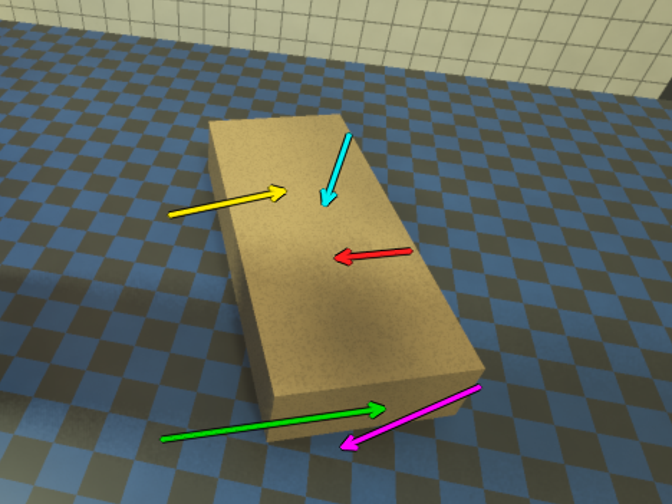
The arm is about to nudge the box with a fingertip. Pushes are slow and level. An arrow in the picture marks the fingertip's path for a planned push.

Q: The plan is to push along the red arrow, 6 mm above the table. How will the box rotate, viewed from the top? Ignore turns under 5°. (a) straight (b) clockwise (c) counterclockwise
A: a
